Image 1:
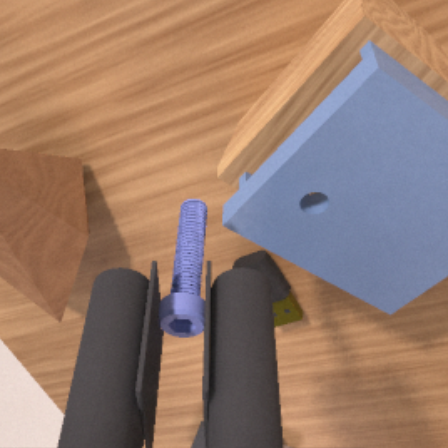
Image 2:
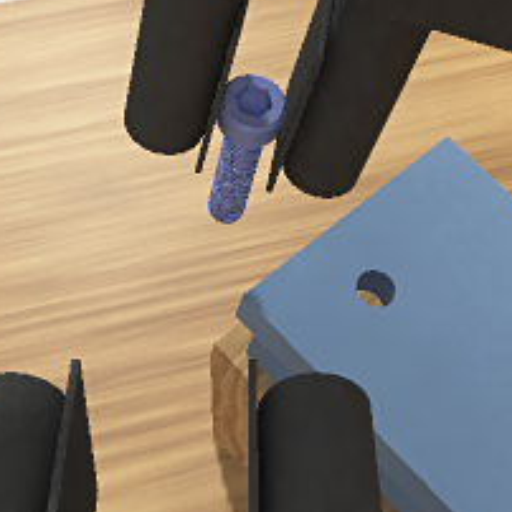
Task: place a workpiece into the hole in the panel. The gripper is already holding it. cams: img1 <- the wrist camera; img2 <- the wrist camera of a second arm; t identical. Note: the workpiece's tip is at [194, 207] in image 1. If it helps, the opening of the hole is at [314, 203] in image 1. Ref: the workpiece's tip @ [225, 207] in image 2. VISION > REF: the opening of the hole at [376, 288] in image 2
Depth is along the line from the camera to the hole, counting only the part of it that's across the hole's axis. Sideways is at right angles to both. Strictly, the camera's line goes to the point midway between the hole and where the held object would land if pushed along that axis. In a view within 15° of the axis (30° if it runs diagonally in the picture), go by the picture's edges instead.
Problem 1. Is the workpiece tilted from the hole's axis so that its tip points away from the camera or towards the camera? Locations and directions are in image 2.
Away
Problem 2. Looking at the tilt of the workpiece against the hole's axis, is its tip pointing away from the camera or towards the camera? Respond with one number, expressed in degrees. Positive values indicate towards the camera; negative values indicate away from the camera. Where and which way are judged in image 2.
-5
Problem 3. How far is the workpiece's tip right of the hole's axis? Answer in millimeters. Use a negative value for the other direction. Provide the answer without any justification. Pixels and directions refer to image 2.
-27
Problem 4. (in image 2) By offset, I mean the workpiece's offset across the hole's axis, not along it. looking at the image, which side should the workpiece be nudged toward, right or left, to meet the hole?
right
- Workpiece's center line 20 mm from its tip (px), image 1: [186, 280]
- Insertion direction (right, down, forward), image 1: [0.01, -0.71, 0.70]
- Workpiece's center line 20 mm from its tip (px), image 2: [243, 142]
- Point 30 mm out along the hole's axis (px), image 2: [435, 189]
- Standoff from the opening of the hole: 6 mm
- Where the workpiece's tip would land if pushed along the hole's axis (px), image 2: [219, 227]
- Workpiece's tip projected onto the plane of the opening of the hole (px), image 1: [195, 189]
